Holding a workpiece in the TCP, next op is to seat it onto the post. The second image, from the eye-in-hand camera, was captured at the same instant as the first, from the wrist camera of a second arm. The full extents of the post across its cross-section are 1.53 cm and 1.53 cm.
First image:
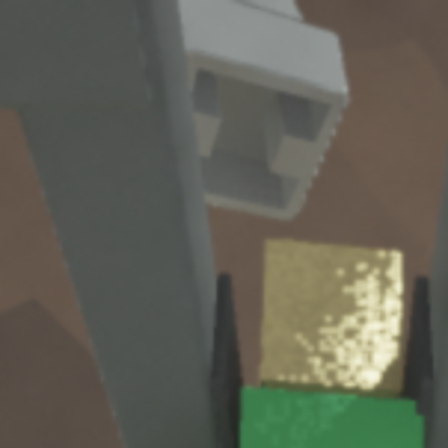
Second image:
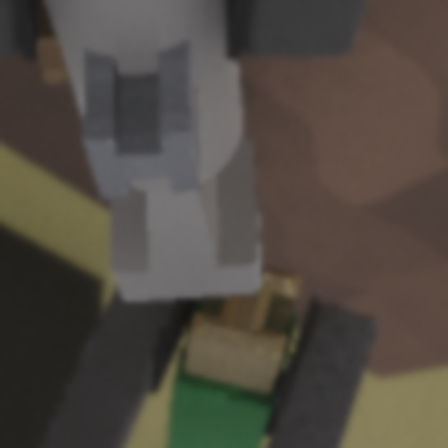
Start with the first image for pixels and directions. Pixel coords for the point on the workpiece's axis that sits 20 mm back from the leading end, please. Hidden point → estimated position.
(228, 20)
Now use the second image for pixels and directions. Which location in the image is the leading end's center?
(189, 235)
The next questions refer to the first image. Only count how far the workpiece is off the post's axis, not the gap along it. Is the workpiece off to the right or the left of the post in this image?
The left
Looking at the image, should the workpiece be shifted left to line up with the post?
No
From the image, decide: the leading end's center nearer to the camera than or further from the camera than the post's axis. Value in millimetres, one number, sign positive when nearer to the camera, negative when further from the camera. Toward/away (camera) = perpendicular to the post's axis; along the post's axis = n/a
0.7
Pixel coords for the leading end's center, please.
(246, 146)
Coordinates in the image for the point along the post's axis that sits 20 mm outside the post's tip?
(329, 146)
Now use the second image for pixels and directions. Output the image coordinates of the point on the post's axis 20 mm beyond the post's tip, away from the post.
(260, 245)
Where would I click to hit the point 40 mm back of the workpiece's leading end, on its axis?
(153, 64)
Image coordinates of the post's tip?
(247, 300)
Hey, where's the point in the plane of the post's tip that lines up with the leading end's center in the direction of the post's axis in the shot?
(184, 285)
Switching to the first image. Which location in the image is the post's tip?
(327, 279)
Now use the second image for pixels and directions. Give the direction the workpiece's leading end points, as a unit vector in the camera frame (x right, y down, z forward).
[0.12, 0.40, 0.91]
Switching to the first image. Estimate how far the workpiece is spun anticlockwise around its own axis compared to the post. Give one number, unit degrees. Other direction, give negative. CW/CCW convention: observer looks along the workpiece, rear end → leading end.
16
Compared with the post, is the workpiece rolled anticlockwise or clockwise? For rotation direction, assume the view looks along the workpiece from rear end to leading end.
anticlockwise
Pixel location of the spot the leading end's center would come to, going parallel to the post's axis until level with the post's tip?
(240, 269)
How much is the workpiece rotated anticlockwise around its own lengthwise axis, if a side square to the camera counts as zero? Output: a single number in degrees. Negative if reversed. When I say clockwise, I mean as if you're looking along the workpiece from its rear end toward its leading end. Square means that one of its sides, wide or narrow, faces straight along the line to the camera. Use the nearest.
24
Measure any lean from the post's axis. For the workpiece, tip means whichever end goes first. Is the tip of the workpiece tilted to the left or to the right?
The tip is tilted to the right.
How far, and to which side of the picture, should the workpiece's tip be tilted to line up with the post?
9° to the left
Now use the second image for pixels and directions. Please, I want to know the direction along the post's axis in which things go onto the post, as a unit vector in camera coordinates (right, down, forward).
[-0.03, 0.36, 0.93]
